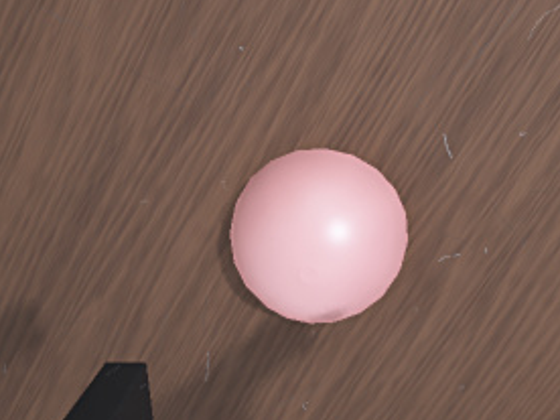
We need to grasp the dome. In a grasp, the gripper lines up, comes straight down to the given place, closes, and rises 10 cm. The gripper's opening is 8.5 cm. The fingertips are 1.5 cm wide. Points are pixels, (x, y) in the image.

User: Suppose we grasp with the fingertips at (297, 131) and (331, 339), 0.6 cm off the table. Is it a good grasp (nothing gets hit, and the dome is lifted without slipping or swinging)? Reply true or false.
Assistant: true
